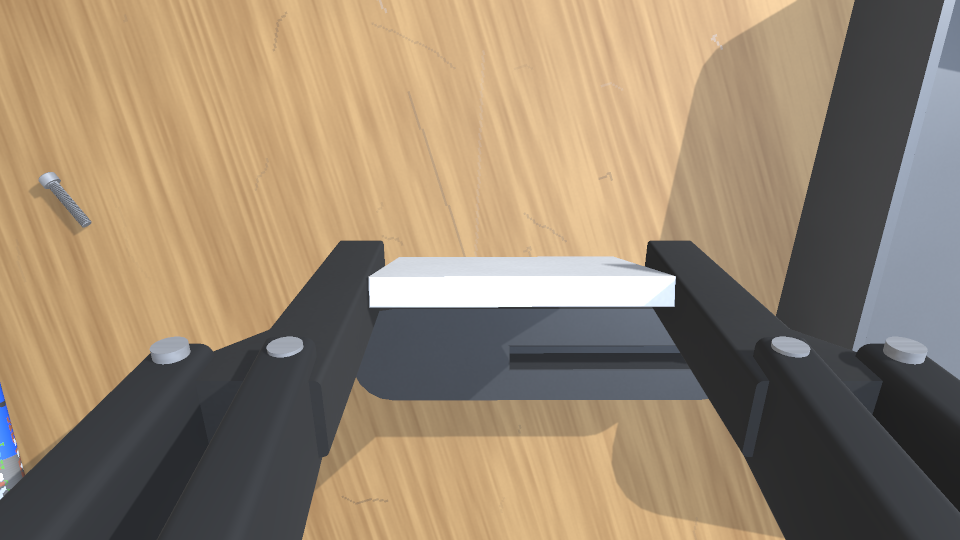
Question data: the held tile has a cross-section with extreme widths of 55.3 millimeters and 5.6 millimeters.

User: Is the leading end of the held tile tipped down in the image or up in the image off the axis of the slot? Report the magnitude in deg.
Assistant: 0°

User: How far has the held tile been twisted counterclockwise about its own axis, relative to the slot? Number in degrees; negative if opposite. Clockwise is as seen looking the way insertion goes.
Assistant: 0

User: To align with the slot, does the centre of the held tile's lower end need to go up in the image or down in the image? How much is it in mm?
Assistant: down, 24.6 mm

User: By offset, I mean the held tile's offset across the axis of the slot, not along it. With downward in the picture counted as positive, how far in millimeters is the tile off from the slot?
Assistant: -24.6 mm

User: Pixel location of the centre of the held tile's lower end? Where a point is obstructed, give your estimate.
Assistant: (506, 267)

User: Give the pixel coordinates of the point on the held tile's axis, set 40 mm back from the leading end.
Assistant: (519, 287)

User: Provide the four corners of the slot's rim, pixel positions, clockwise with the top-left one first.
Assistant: (509, 346), (719, 346), (718, 369), (509, 369)

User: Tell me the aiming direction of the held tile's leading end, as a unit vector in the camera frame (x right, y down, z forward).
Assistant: [-0.02, -0.10, 0.99]

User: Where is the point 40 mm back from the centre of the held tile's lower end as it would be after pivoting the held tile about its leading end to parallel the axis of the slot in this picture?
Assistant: (517, 286)

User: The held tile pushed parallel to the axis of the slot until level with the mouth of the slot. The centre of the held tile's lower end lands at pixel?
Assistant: (506, 266)
